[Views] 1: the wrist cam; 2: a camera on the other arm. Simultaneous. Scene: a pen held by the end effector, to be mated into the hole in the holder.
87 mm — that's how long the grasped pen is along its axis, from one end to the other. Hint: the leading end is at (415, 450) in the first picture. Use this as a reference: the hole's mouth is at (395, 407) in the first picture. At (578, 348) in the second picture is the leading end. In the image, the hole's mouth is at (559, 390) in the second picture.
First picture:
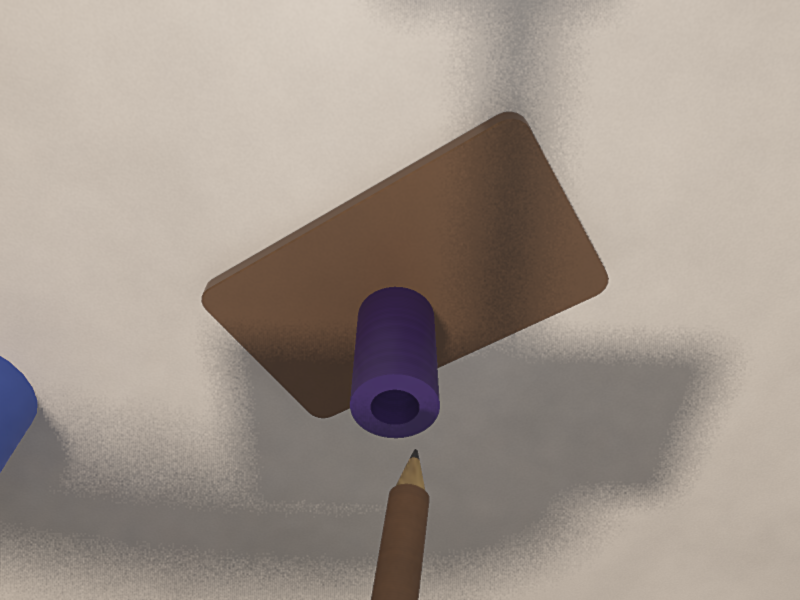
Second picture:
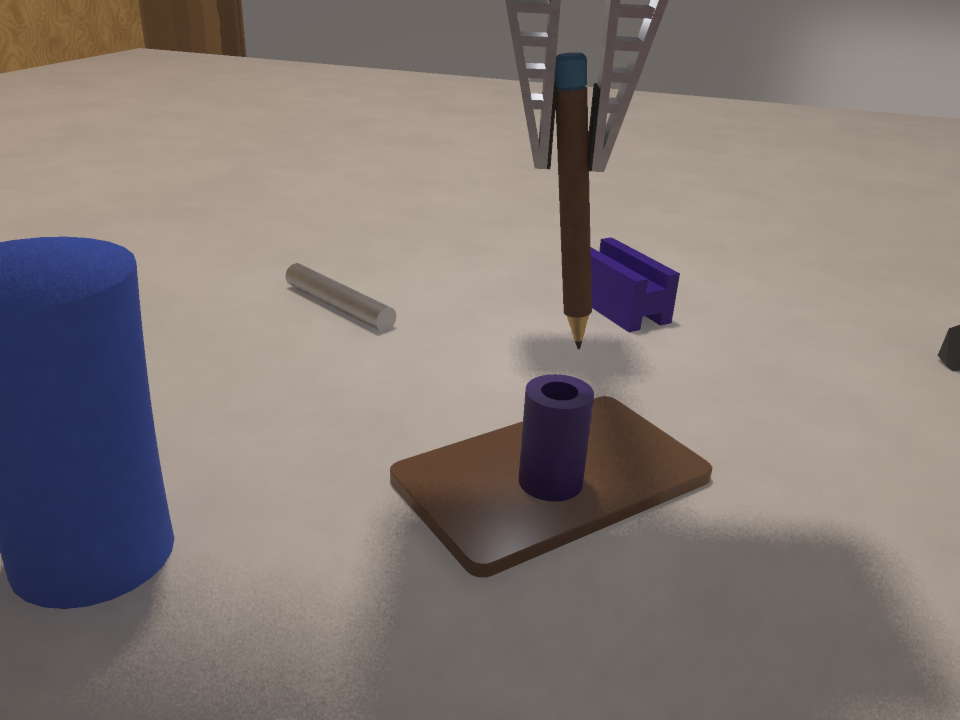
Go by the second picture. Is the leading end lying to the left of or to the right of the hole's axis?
right
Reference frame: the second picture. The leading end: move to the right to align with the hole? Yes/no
no
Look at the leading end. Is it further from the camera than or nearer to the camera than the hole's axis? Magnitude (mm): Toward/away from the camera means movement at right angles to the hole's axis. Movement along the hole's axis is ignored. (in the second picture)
2 mm further
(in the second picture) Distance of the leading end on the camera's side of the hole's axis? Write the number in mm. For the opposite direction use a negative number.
-2
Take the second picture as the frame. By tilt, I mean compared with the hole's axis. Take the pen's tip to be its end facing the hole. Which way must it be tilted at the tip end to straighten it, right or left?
left
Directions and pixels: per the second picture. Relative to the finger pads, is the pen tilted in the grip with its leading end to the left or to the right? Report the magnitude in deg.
7° right
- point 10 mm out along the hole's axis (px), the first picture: (394, 438)
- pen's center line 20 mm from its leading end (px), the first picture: (405, 526)
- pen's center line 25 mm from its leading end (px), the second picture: (576, 274)
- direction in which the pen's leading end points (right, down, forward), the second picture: [0.08, 0.88, 0.46]
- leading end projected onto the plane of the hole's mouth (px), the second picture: (574, 389)
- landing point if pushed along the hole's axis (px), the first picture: (414, 403)
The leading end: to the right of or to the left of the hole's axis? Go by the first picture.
right
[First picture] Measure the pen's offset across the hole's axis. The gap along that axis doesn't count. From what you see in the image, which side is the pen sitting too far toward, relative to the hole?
The right
